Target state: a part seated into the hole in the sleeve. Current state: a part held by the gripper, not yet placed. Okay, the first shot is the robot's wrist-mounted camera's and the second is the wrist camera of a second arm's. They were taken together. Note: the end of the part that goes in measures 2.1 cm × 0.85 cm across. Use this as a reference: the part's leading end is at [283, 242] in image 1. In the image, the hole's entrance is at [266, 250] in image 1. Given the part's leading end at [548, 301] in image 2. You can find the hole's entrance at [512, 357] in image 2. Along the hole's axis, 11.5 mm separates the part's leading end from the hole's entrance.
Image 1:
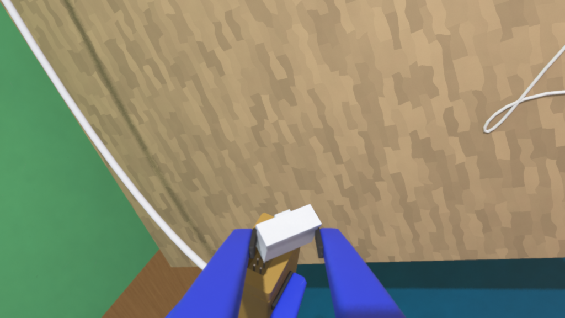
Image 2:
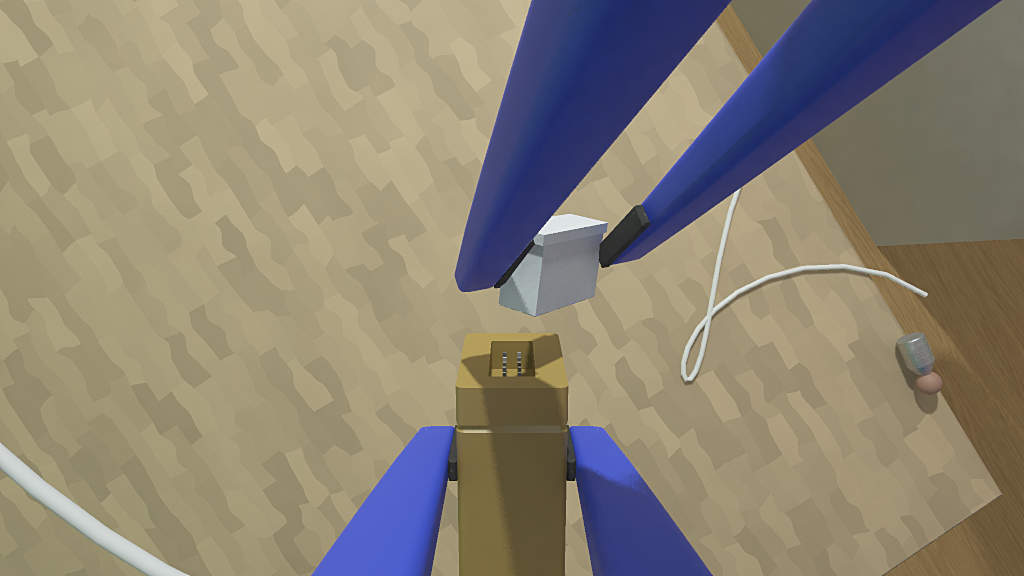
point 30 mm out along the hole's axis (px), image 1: [268, 209]
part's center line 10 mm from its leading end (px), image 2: [554, 251]
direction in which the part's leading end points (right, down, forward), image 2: [-0.11, 0.95, 0.28]
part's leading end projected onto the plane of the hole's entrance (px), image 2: [547, 357]
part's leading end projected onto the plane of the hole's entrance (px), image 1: [281, 257]

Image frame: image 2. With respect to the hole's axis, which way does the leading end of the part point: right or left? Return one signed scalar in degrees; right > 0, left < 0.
-6

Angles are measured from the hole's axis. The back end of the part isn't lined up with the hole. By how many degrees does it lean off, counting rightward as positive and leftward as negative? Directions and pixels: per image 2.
+6°

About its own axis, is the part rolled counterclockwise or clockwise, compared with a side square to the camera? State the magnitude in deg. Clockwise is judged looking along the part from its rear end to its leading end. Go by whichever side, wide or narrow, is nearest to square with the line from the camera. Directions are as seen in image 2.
32° clockwise

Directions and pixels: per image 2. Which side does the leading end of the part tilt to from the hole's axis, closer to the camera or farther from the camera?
farther

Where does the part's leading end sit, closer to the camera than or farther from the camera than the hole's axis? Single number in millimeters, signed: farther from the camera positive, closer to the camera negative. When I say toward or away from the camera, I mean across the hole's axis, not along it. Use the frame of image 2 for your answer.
0

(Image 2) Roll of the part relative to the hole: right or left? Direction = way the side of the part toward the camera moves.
left

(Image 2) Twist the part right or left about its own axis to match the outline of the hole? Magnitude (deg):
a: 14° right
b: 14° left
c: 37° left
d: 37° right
d

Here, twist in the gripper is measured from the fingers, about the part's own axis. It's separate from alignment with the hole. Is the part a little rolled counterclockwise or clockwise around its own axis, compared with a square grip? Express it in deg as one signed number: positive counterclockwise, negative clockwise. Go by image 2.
27
